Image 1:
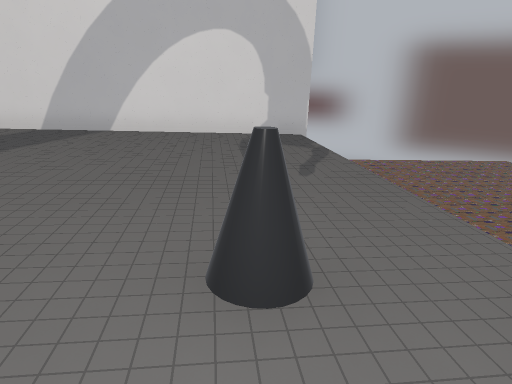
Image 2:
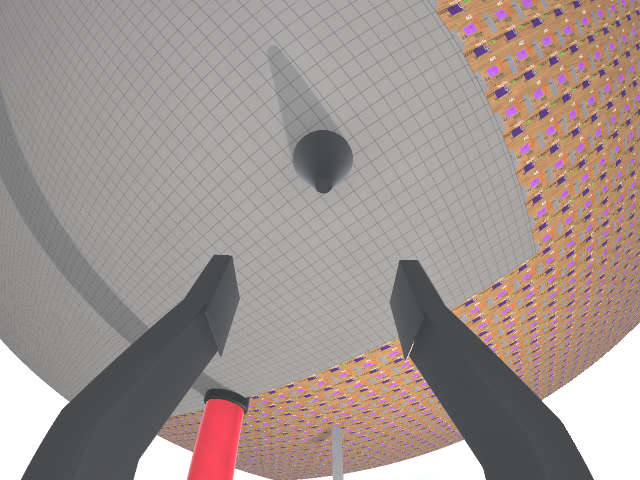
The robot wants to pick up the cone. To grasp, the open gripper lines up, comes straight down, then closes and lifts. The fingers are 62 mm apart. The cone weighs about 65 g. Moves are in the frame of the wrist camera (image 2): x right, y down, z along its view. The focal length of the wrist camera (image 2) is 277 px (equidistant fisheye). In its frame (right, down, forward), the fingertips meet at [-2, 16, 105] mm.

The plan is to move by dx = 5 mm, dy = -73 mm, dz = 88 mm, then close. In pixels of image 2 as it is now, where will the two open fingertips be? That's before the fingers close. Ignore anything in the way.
[281, 159] and [367, 162]

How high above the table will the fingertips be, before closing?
51 mm

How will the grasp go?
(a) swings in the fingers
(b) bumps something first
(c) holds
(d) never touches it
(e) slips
c

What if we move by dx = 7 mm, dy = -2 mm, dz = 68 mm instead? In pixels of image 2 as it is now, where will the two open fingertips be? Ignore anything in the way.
[279, 260] and [377, 263]

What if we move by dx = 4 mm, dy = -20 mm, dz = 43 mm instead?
[267, 230] and [381, 233]

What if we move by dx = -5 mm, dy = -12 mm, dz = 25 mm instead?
[241, 246] and [370, 250]

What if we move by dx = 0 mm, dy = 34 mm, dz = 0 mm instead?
[240, 358] and [390, 362]
